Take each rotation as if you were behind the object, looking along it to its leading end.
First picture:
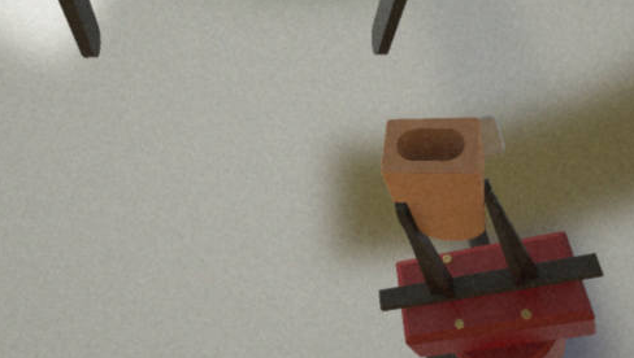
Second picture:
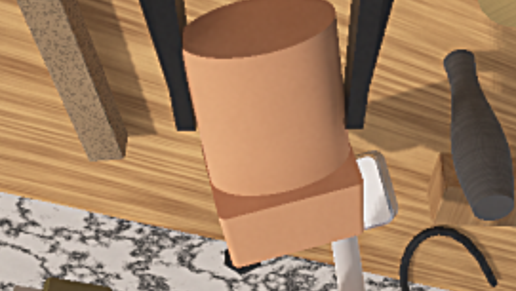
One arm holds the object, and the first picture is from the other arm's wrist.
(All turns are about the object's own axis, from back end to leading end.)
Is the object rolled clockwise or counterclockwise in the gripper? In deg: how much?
counterclockwise, 12°
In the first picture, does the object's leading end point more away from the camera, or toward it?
toward
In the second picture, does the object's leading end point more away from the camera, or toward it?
away
